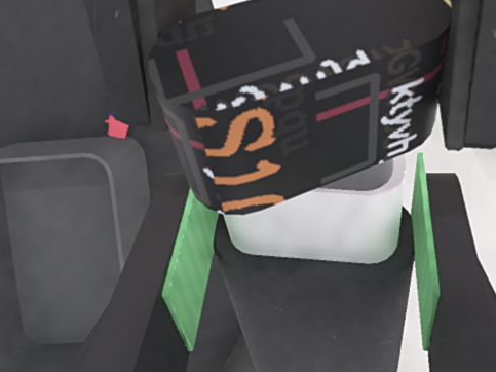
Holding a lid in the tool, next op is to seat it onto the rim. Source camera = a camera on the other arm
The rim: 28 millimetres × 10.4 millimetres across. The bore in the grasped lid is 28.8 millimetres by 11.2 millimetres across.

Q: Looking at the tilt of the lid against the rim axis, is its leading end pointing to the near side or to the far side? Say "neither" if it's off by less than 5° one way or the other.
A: neither
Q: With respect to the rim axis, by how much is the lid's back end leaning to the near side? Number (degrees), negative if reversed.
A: 1
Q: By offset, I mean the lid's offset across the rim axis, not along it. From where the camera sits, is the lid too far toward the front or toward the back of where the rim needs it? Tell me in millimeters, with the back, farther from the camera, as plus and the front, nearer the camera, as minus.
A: -4.0 mm
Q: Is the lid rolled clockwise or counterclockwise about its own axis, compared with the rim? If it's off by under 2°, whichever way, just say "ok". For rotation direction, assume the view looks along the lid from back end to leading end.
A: Counterclockwise
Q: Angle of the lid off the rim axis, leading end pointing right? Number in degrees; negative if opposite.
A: 0
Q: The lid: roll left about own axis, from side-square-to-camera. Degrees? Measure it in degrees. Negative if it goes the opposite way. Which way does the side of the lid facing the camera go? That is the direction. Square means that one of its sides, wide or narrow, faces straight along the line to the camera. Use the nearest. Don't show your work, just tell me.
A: -19
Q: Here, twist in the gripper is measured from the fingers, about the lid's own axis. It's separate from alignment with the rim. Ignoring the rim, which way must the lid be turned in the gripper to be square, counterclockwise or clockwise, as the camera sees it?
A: It must be turned clockwise in the gripper.
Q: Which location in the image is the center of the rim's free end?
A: (307, 159)
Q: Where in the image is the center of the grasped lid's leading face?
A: (315, 136)
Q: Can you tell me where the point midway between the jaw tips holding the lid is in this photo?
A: (312, 117)
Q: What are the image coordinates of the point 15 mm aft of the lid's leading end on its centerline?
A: (309, 49)
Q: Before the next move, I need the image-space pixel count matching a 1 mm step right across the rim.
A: 7.1
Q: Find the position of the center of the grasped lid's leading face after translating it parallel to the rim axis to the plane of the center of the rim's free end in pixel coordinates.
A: (319, 182)
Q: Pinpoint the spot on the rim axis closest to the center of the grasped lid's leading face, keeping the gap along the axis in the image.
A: (302, 113)
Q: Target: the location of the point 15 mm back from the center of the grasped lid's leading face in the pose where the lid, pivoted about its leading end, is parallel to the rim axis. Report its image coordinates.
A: (308, 48)
